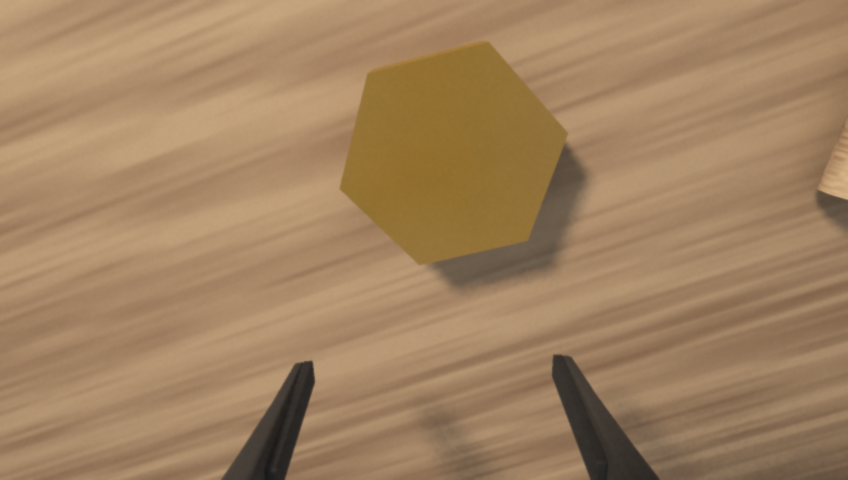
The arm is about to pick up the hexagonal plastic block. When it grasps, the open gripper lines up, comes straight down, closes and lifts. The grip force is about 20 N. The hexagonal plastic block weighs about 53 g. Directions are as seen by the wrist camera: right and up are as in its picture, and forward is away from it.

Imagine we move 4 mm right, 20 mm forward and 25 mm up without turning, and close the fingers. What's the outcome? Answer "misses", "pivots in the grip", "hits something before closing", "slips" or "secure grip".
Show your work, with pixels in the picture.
Open fingertips: [340, 269] and [549, 264]
Their height above the table: 26 mm
Way in: clear.
Between the pads: nothing. They close 6 mm short of it.
Answer: misses
